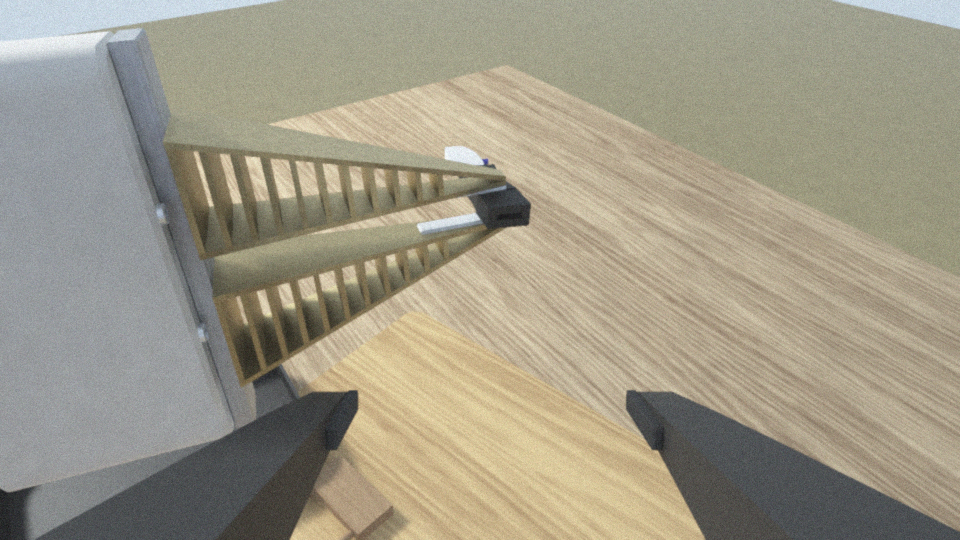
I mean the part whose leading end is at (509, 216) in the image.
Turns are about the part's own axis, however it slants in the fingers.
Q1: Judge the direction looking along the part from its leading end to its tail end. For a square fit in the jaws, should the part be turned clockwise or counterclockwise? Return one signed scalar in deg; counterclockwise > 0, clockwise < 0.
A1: 5.8
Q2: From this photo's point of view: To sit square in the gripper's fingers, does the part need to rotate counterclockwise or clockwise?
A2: counterclockwise
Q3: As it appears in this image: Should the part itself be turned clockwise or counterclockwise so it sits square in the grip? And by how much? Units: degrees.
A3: 5.8° counterclockwise
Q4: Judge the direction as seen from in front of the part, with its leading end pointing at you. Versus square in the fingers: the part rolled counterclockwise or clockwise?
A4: clockwise
